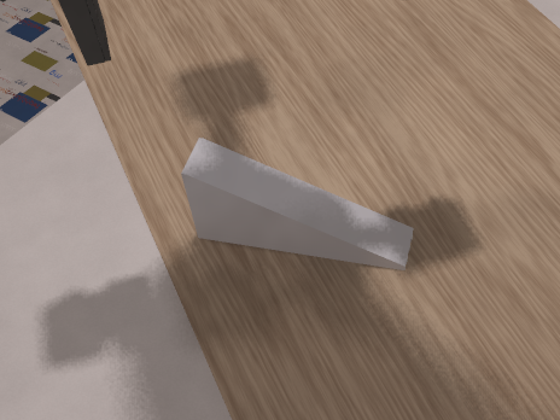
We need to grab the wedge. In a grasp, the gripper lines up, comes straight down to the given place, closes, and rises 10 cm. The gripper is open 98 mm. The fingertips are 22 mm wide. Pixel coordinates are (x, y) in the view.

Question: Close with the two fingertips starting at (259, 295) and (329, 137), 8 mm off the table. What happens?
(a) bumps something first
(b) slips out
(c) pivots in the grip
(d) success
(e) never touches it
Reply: d
